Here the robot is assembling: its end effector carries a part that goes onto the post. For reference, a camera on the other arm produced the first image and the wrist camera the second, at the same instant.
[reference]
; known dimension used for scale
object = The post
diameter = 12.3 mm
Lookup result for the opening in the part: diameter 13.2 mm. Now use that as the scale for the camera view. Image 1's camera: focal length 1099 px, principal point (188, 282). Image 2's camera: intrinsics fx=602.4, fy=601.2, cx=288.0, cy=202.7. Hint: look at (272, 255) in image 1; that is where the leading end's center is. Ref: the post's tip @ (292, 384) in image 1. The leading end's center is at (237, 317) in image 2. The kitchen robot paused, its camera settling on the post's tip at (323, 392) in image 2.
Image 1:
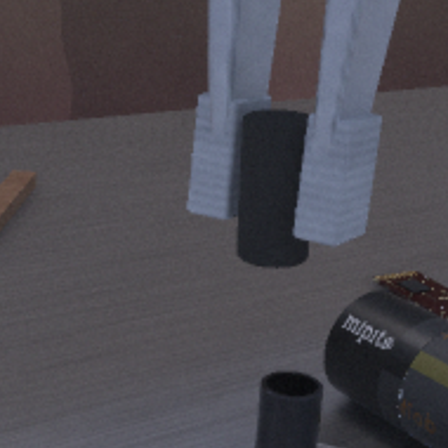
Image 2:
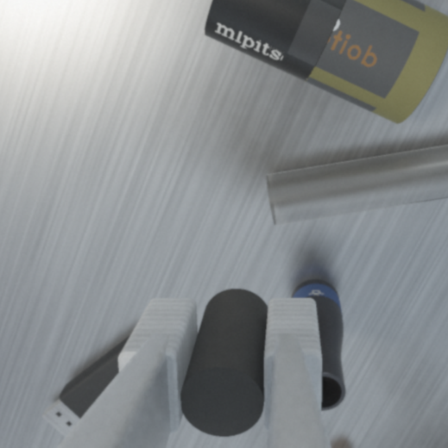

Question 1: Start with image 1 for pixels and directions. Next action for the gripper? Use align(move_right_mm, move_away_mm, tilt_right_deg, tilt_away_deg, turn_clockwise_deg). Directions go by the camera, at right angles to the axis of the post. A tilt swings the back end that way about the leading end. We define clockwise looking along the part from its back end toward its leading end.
align(6.5, -36.3, 2, 1, 0)
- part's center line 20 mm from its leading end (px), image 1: (277, 168)
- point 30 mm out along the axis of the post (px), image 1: (306, 237)
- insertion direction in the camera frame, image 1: [-0.05, 0.93, 0.36]
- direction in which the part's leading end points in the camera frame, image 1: [-0.03, 0.93, 0.38]
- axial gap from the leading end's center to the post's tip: 13.1 mm
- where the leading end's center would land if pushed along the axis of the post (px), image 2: (241, 292)
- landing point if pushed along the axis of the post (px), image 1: (267, 310)
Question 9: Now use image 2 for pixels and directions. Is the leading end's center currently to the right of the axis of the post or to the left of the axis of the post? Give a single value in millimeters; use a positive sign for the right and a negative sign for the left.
-21.9
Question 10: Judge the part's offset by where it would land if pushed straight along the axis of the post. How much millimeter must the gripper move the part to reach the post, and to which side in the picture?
21.9 mm to the right
